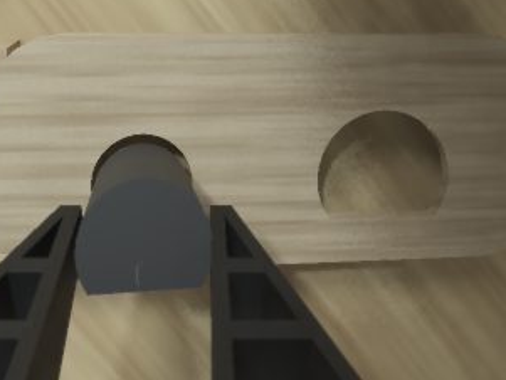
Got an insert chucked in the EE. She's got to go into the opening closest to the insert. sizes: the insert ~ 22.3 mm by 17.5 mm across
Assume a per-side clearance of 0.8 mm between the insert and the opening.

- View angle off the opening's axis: 22°
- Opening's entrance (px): (142, 184)
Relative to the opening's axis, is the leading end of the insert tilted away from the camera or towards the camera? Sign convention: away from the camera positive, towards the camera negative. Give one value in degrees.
+11
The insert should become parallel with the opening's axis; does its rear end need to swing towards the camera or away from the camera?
Away
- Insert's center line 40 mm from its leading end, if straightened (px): (140, 294)
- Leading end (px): (142, 192)
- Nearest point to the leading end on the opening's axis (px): (142, 187)
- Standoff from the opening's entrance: 2 mm
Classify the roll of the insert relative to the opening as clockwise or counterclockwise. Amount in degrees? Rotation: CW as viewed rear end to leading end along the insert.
Counterclockwise, 1°
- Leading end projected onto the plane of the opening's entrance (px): (142, 189)
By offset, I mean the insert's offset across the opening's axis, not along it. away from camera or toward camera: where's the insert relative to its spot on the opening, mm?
away from camera, 1 mm
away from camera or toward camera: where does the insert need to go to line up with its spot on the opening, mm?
toward camera, 1 mm
